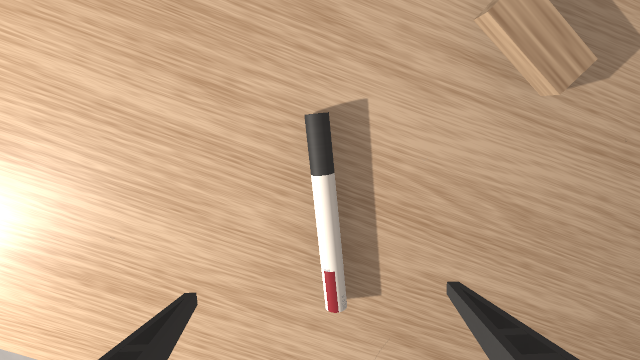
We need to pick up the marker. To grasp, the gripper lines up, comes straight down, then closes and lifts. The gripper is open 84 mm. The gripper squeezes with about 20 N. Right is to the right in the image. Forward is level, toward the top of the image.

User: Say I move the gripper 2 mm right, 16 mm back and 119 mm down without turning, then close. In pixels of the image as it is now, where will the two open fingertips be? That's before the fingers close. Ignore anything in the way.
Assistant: (261, 226) and (382, 221)

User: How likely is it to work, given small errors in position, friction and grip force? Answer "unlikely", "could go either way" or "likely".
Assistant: could go either way
